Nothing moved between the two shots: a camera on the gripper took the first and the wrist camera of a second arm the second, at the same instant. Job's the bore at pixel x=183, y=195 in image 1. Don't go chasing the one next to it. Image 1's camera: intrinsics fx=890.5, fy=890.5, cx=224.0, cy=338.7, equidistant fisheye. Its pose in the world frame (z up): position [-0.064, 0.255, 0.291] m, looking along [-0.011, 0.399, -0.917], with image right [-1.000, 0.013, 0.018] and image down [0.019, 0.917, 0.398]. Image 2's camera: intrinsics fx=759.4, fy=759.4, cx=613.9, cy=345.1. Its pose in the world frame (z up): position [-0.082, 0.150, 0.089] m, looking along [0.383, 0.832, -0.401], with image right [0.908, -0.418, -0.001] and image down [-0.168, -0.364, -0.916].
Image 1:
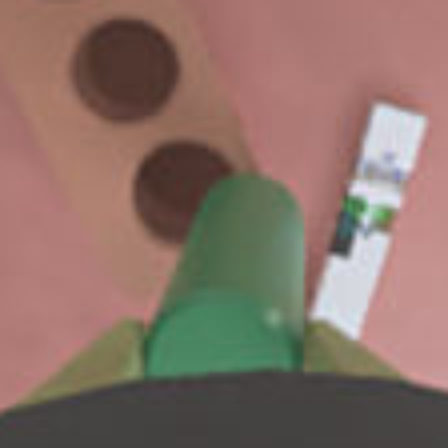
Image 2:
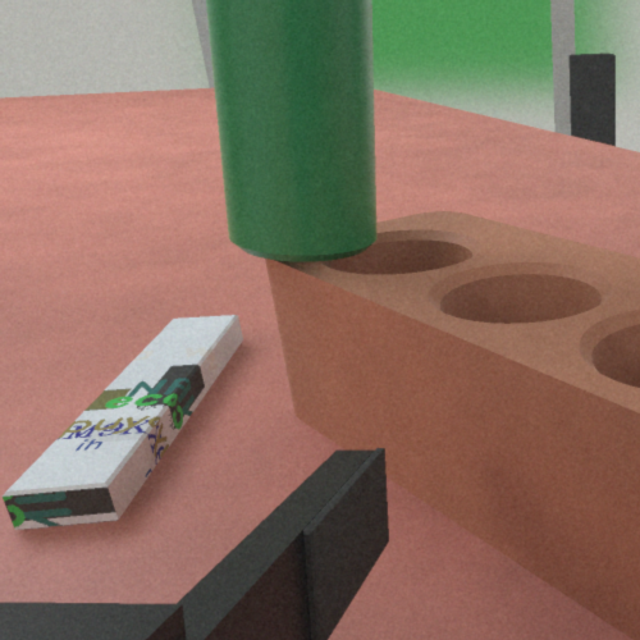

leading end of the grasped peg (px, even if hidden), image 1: (250, 222)
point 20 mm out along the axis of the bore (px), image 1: (181, 213)
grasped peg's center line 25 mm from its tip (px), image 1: (245, 246)
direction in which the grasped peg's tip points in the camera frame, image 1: [0.08, -0.38, 0.92]
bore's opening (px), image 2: (401, 250)
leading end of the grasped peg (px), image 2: (305, 244)
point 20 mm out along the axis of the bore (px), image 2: (391, 159)
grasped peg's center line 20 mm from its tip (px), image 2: (300, 153)
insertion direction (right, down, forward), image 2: [0.00, 0.92, 0.40]
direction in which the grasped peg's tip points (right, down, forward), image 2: [-0.10, 0.92, 0.38]
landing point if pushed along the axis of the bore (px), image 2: (306, 251)
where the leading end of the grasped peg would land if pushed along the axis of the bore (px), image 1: (250, 221)
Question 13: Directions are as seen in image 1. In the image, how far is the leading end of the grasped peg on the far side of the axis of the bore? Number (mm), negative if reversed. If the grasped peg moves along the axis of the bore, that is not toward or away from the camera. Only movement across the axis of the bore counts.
9
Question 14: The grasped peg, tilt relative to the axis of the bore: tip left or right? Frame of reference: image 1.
right
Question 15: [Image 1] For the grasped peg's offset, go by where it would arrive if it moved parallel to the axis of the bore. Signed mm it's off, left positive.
-19 mm
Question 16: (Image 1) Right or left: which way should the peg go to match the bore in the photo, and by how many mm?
Left, 19 mm
